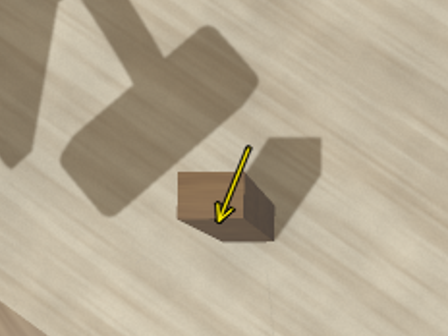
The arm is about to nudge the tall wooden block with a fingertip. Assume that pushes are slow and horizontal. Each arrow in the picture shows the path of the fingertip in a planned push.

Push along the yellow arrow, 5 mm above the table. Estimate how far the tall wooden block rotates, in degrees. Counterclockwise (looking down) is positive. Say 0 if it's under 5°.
37
